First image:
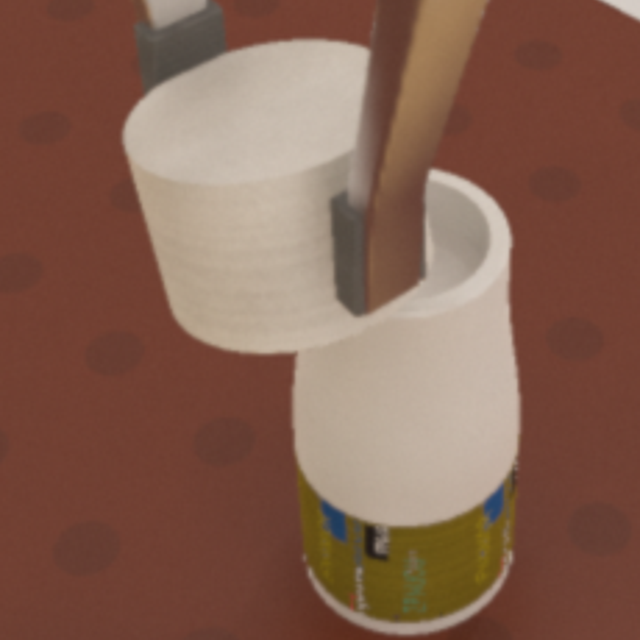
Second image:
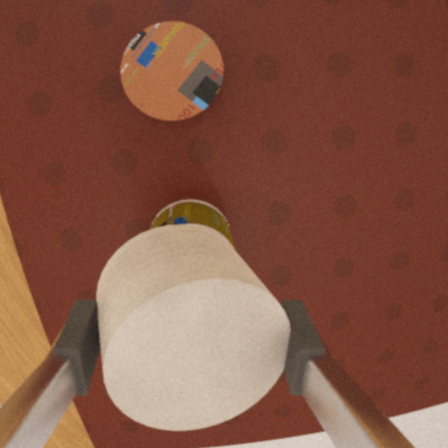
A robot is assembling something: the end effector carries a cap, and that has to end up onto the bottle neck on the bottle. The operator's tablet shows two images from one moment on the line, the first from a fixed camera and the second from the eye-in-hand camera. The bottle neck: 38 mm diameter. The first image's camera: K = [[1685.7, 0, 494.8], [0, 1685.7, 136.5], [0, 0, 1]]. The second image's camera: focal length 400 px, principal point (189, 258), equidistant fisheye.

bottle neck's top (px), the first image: (403, 236)
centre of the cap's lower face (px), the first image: (301, 270)
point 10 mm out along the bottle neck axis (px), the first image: (402, 195)
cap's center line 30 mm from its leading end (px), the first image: (264, 113)
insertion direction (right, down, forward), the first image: [-0.02, 0.75, 0.66]
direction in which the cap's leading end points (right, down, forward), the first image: [0.13, 0.85, 0.51]
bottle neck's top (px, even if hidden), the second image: (190, 341)
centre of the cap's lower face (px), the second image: (173, 296)
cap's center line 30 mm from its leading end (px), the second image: (200, 362)
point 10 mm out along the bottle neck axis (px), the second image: (190, 360)
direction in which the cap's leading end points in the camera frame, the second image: [-0.24, -0.42, 0.88]
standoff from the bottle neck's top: 0.0118 m
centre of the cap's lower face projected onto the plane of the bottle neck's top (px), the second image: (174, 276)
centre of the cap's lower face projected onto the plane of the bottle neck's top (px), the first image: (305, 319)

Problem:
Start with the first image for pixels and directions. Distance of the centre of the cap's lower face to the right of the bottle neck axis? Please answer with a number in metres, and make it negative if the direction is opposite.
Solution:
-0.0175

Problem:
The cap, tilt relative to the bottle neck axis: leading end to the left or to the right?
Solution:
right

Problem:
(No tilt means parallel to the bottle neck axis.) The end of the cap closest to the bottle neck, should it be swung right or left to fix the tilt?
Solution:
It should be swung left.

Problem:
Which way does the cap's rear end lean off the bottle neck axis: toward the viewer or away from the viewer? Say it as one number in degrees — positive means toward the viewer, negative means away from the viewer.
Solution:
-11

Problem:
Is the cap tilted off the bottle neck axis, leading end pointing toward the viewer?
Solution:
yes

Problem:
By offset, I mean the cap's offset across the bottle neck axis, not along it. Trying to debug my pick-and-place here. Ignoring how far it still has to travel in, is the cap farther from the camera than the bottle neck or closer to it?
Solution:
Closer

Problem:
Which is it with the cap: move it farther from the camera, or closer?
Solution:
Move it farther from the camera, 18.7 mm.

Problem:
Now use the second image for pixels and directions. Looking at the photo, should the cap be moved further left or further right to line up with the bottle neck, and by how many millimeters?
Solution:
Further right, 5.8 mm
